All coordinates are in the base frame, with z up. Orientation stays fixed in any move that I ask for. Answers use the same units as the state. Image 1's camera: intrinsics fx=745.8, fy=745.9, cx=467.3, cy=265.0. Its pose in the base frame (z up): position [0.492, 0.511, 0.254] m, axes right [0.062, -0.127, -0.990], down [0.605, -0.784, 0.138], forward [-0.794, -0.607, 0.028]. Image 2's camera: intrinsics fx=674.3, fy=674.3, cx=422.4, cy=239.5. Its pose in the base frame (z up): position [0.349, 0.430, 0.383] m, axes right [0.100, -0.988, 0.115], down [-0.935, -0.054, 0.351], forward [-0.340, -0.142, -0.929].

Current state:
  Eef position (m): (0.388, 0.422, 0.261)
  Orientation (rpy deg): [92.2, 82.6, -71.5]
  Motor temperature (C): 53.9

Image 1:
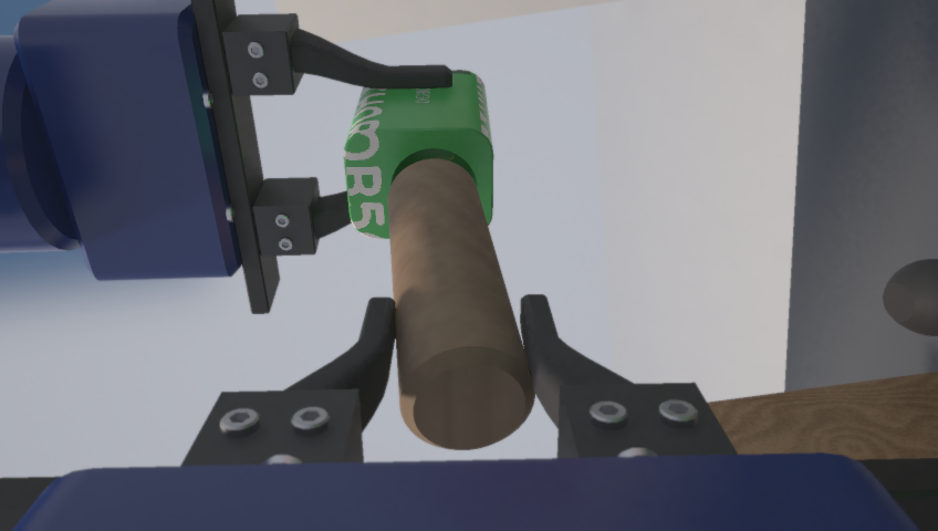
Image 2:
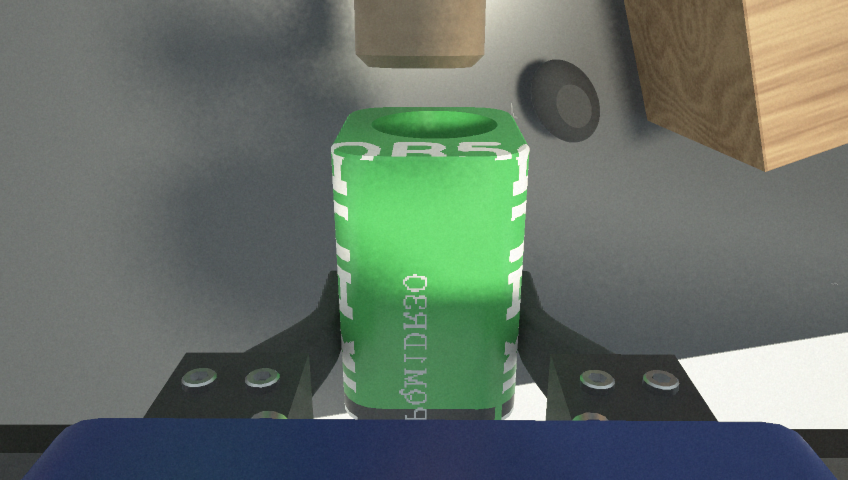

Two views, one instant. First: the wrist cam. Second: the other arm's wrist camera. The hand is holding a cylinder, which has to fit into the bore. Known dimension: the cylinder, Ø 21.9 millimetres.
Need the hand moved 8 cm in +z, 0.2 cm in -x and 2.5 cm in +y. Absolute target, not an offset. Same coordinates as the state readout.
(0.386, 0.447, 0.341)
